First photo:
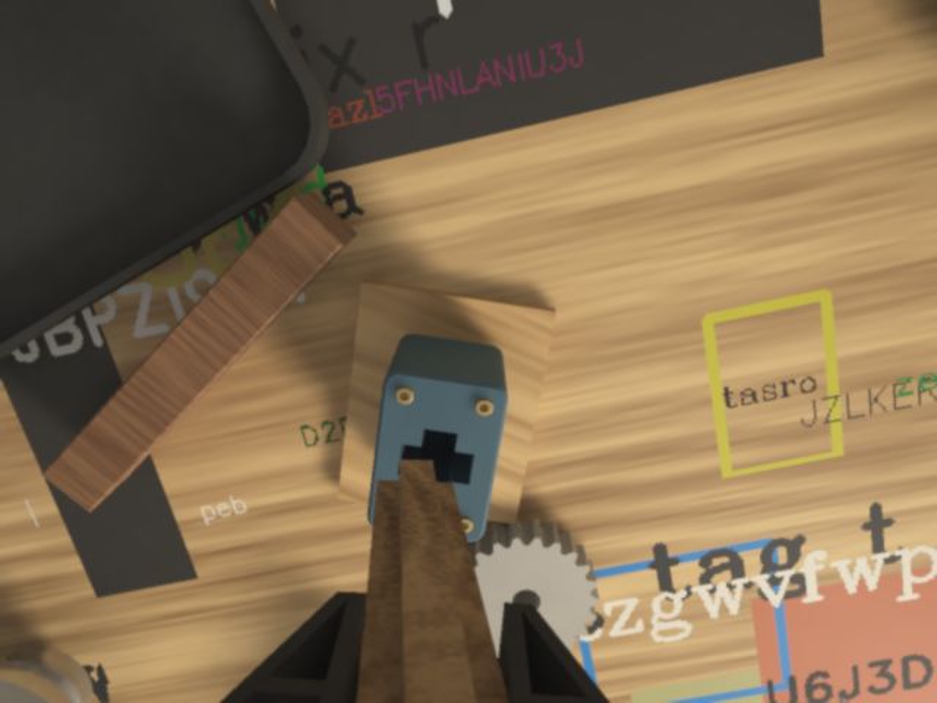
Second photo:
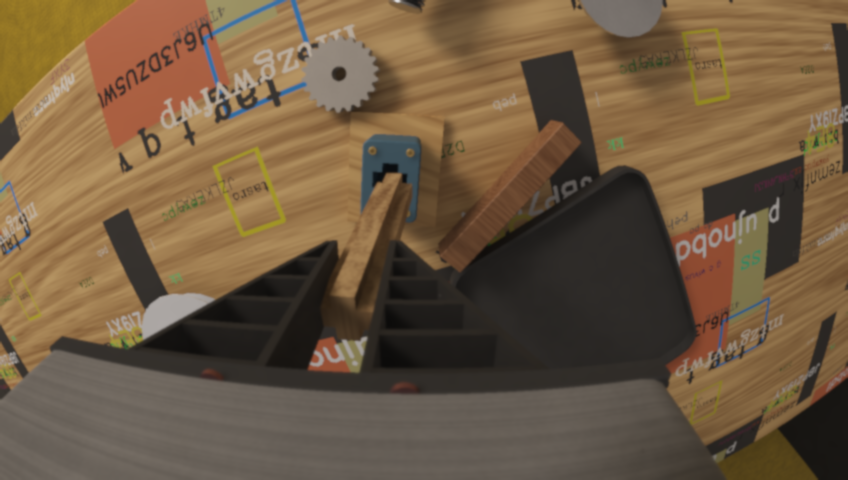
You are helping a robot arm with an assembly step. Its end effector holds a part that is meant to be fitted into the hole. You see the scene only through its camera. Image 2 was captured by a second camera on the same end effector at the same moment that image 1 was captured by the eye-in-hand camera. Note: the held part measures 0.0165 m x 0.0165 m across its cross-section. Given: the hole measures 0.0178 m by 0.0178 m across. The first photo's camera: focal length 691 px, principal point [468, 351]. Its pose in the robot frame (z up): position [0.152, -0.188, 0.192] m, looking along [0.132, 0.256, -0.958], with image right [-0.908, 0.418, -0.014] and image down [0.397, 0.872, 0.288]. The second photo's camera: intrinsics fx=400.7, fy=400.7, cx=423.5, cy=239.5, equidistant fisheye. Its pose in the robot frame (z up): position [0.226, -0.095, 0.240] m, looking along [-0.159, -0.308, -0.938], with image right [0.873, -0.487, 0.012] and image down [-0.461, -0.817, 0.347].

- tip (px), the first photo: [414, 496]
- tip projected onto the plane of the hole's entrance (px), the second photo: [396, 181]

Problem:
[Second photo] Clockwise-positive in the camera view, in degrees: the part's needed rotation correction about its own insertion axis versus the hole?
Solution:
4.2°

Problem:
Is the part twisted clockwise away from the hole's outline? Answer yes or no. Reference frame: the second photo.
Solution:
No
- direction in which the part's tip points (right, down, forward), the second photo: [0.09, -0.50, 0.86]
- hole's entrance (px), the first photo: [435, 464]

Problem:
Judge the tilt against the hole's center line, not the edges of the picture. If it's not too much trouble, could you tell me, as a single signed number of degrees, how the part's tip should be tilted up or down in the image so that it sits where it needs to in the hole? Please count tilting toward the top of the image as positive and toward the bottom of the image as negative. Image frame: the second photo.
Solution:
-10.0°

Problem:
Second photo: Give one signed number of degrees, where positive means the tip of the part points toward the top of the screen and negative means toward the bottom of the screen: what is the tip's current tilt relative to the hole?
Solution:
10.0
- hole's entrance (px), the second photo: [389, 180]
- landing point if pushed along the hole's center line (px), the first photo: [420, 460]
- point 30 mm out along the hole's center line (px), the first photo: [427, 530]
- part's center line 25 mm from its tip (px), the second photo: [385, 213]
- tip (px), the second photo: [394, 189]

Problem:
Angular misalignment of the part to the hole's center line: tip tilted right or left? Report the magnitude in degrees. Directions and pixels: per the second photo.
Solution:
5.9° right

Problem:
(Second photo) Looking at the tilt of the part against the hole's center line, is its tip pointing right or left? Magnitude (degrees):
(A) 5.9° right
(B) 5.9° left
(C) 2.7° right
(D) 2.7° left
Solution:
A
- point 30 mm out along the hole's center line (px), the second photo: [384, 194]
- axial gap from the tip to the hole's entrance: 18.1 mm
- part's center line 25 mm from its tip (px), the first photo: [417, 541]

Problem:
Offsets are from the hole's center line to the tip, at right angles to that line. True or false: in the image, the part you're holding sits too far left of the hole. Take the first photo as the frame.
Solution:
True
